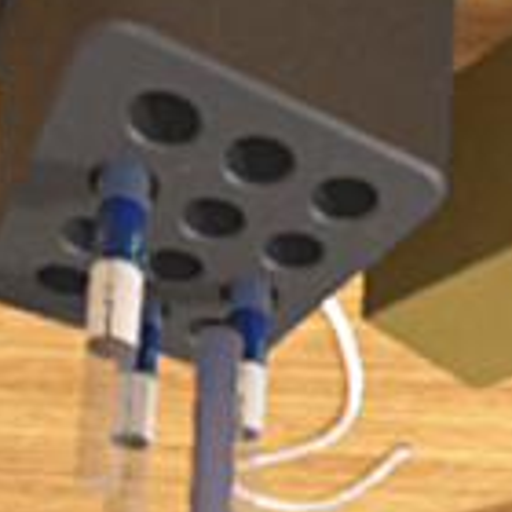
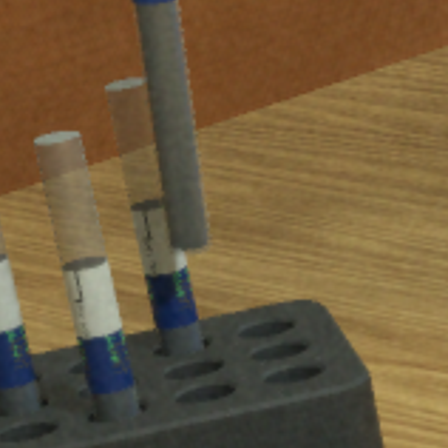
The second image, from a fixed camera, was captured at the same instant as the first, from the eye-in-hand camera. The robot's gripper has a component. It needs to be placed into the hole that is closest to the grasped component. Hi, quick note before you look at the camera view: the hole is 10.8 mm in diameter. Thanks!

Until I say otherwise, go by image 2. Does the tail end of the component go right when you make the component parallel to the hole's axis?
No
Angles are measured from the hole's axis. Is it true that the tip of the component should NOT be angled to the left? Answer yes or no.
yes
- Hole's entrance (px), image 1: [212, 221]
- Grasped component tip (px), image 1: [218, 338]
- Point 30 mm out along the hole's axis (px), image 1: [199, 390]
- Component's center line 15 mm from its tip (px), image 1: [214, 423]
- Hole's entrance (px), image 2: [193, 368]
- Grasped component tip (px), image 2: [190, 250]
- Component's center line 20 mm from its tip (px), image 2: [174, 142]
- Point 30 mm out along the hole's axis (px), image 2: [160, 211]
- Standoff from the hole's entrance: 22.2 mm
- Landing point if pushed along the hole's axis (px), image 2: [213, 365]
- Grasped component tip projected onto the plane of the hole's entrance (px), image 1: [227, 211]
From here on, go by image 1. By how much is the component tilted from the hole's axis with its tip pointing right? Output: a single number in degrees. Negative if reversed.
-2
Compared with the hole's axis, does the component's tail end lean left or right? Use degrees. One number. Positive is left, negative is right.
-2
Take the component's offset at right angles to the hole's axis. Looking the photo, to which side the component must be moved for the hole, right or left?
Left
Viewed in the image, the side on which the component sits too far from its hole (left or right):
Right
